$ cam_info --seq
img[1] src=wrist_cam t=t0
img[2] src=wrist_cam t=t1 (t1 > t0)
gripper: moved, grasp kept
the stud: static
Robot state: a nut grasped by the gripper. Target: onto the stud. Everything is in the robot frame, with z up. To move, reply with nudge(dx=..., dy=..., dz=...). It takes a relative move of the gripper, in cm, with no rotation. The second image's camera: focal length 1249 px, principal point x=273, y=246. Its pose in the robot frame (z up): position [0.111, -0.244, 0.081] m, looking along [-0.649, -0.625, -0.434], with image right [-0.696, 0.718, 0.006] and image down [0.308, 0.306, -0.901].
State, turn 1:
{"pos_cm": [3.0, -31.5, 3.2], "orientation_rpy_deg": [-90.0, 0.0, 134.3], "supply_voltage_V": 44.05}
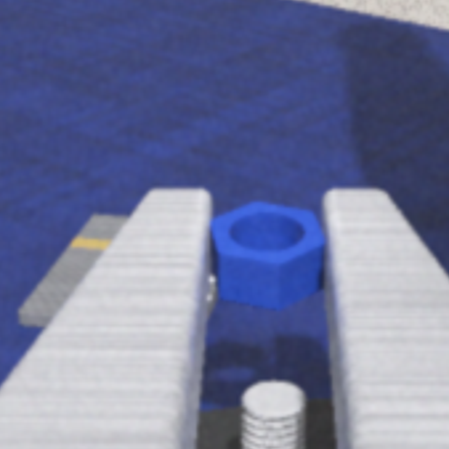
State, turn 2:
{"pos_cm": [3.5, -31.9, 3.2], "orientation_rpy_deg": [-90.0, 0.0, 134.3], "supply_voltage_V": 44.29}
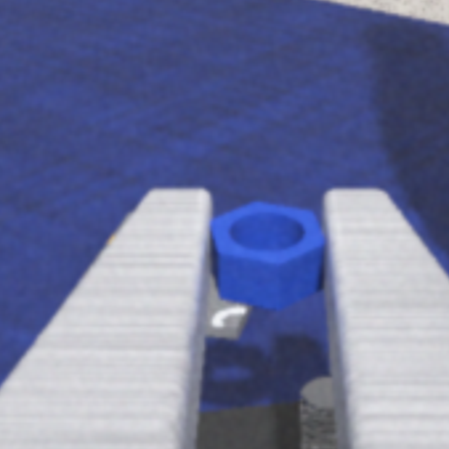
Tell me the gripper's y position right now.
-31.9

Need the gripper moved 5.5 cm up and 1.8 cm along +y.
nudge(dx=0.0, dy=1.8, dz=5.5)

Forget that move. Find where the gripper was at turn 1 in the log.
[3.0, -31.5, 3.2]
